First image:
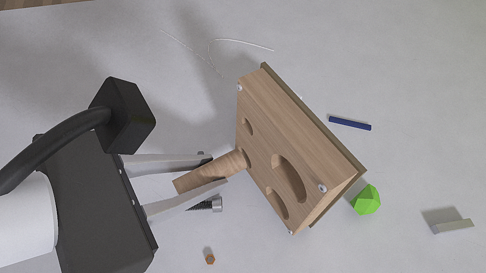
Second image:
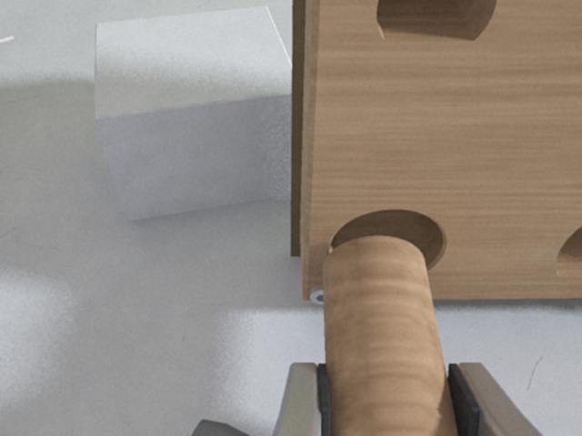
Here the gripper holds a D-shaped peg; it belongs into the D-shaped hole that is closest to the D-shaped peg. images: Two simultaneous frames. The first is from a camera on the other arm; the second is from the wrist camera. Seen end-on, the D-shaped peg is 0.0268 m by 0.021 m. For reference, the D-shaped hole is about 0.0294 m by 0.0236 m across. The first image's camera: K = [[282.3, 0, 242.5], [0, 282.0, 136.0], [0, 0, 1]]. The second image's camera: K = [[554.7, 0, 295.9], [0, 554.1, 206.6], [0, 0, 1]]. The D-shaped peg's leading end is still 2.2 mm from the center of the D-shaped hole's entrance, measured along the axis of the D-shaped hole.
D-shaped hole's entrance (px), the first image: (244, 157)
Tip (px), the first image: (241, 158)
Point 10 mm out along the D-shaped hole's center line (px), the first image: (237, 161)
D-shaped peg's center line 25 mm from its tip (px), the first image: (222, 167)
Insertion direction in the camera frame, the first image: [0.84, -0.44, 0.32]
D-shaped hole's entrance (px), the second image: (386, 250)
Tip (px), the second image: (373, 268)
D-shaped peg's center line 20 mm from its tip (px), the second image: (380, 336)
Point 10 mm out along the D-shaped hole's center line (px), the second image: (391, 281)
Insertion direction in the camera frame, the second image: [-0.02, -0.72, 0.69]
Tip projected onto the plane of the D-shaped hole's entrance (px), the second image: (372, 262)
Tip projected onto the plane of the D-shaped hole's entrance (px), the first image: (242, 157)

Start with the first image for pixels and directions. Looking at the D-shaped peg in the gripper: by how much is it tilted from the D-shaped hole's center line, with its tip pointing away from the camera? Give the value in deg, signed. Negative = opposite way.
-1

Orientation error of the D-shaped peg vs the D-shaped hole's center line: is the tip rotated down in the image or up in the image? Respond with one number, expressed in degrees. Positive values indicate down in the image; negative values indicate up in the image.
1

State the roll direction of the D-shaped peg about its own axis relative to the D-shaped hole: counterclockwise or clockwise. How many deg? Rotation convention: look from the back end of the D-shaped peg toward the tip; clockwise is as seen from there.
1° counterclockwise

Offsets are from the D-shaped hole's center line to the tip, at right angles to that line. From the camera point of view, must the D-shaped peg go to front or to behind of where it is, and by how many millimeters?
To front, 6 mm
